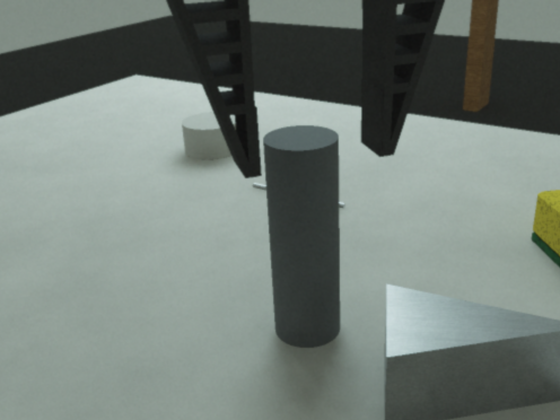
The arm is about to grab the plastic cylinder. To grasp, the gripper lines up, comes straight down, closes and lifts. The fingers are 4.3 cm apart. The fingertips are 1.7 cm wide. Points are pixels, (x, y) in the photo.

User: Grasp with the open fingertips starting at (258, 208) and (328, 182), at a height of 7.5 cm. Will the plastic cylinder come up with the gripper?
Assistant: Yes
